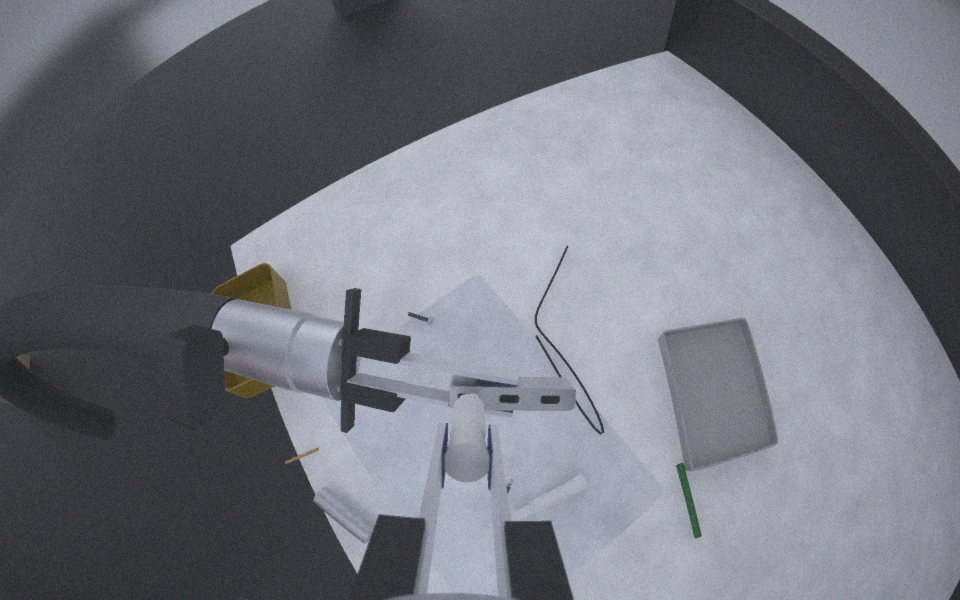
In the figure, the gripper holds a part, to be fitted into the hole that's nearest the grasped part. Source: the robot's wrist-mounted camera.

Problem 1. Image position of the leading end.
(469, 395)
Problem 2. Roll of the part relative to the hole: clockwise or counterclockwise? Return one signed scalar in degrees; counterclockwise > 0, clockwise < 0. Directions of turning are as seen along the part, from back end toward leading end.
9
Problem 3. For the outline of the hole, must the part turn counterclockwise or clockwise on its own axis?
Clockwise
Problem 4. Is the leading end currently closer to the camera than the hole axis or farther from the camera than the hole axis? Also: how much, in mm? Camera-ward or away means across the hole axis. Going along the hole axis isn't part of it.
Closer, 1 mm
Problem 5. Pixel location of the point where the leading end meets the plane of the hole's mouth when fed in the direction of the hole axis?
(469, 395)
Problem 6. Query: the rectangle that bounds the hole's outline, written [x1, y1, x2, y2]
[457, 393, 477, 402]
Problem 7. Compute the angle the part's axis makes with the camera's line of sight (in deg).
19 degrees
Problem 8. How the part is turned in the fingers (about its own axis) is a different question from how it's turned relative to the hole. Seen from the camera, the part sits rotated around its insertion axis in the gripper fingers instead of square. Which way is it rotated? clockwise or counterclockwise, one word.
counterclockwise
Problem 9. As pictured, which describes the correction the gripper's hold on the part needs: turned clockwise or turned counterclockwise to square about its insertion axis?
It needs to be turned clockwise.
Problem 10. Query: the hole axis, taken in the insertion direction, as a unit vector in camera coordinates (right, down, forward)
[-0.02, -0.14, 0.99]
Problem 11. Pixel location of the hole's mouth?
(467, 397)
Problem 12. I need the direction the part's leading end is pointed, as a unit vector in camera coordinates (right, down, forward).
[-0.01, -0.11, 0.99]
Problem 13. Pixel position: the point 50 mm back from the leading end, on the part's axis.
(468, 428)
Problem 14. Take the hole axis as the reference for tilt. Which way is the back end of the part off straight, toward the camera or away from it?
Toward the camera, by 2°.
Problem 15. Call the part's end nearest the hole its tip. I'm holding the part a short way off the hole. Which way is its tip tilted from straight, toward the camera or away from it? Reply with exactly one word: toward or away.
away
